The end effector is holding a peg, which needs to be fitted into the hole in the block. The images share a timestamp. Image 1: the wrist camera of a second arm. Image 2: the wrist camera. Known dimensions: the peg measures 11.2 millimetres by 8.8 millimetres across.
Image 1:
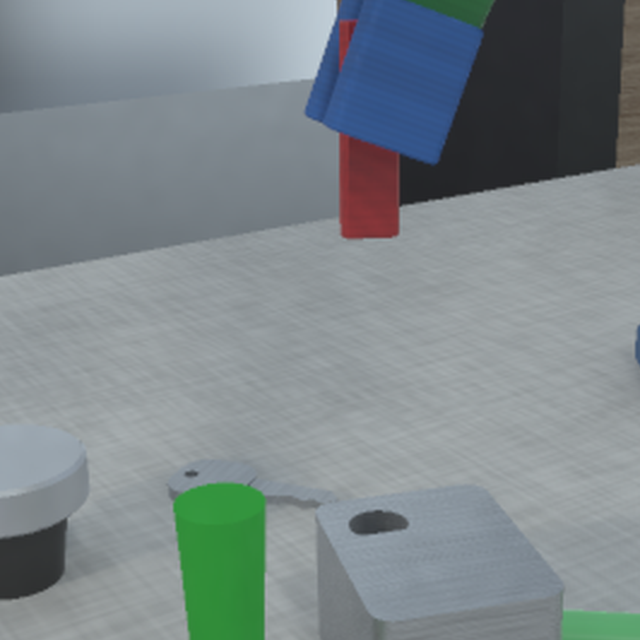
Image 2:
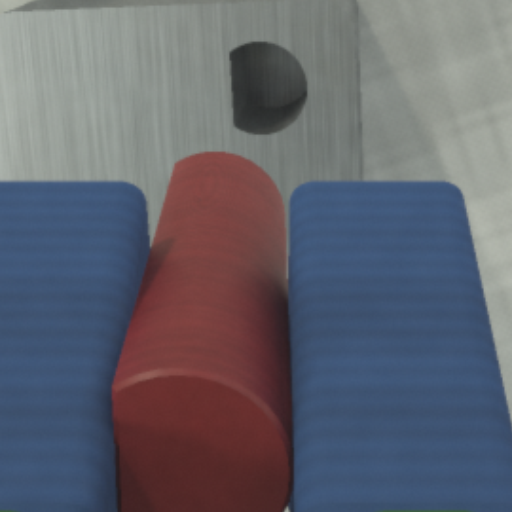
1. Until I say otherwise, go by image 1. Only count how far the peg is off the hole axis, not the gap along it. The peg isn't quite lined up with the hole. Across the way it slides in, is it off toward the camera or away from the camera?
away

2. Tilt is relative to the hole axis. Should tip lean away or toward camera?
away

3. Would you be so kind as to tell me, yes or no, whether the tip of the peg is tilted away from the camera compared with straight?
No

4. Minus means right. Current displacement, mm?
1.1 mm

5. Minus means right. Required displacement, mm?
-1.1 mm
